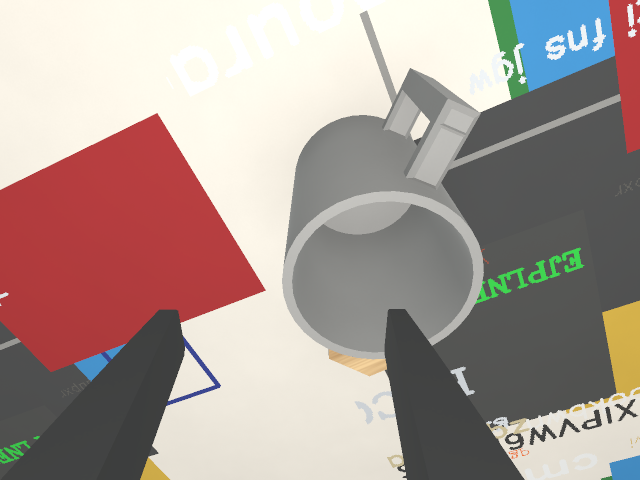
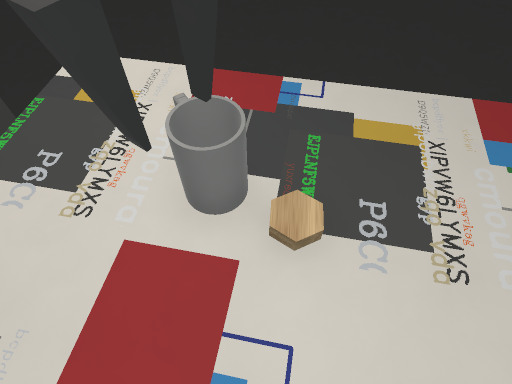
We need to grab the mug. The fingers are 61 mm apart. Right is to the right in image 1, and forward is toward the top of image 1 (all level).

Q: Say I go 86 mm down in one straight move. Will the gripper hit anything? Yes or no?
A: No
